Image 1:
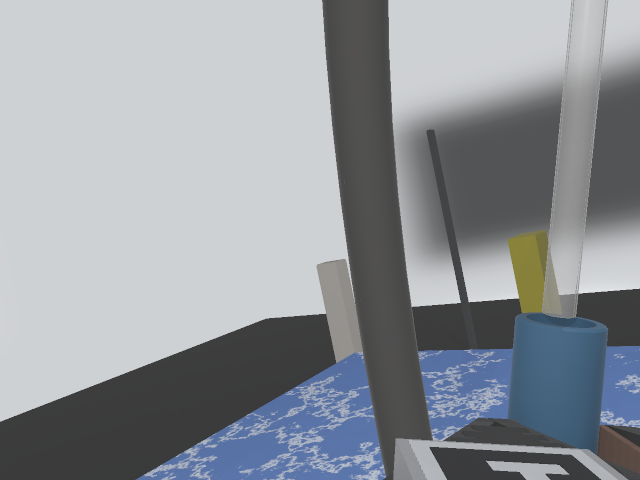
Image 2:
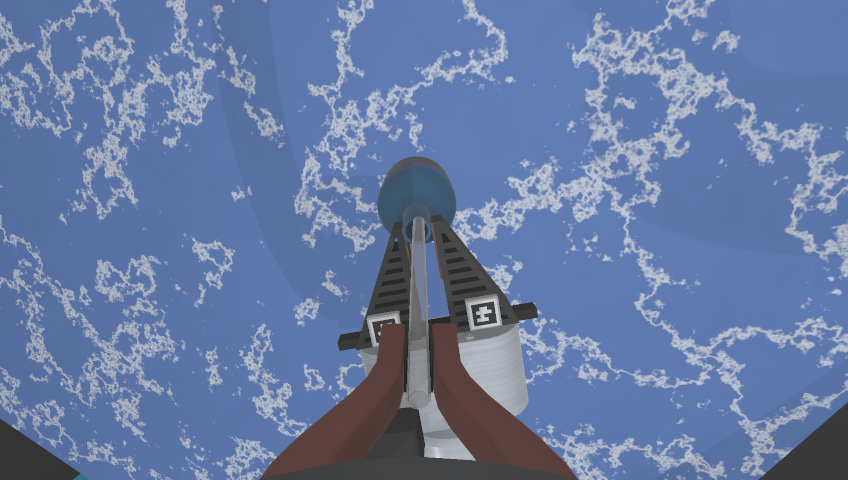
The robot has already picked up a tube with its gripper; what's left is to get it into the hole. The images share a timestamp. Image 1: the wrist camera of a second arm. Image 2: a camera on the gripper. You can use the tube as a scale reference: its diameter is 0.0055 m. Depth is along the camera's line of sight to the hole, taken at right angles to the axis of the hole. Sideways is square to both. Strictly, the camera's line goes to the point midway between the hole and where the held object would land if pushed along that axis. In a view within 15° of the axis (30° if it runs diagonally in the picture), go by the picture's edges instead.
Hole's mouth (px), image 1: [560, 320]
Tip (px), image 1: [558, 314]
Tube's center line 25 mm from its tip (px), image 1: [572, 172]
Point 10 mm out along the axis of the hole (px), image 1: [565, 261]
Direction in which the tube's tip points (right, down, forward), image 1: [-0.04, 0.99, 0.12]
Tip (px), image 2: [418, 221]
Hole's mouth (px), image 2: [416, 230]
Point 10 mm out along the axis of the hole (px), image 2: [416, 236]
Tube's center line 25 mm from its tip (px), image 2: [418, 239]
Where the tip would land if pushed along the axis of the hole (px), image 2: [418, 221]
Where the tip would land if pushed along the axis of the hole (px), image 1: [558, 315]
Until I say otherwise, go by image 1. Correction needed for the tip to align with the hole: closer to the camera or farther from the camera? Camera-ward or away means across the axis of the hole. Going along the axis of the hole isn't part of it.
Closer
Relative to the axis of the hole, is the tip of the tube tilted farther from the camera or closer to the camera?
Farther
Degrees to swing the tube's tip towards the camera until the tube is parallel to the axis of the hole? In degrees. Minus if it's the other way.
4
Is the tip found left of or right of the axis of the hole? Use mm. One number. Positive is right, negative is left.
-0.3
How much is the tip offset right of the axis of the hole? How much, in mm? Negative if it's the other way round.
-0.3
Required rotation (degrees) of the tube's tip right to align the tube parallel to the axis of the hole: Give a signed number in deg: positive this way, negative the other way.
1
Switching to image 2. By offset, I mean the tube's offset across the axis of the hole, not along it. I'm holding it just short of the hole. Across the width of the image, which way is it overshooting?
To the right.
